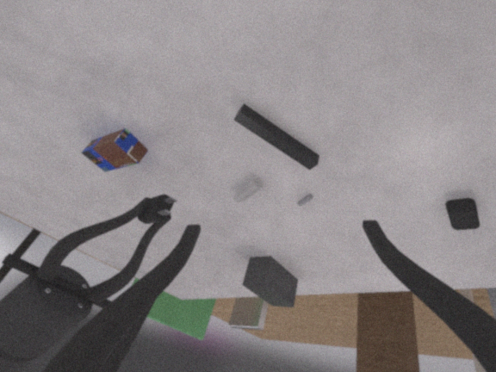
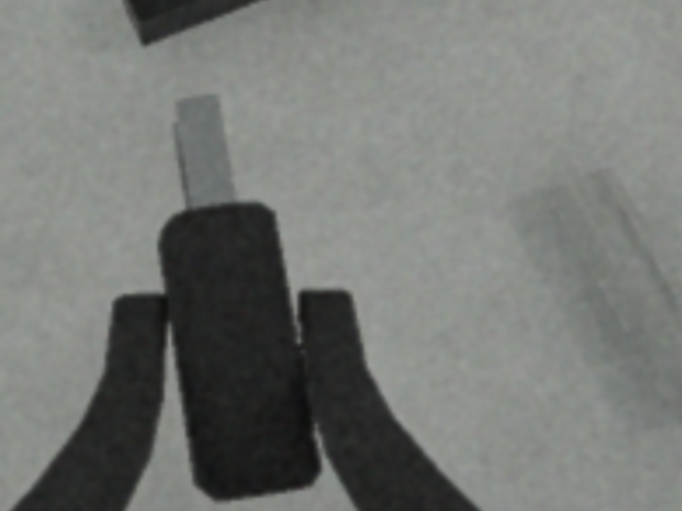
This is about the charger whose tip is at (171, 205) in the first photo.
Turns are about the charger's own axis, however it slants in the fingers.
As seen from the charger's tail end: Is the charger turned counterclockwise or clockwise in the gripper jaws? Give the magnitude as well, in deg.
clockwise, 5 deg

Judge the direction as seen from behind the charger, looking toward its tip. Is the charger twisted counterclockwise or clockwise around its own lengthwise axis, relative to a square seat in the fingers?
clockwise
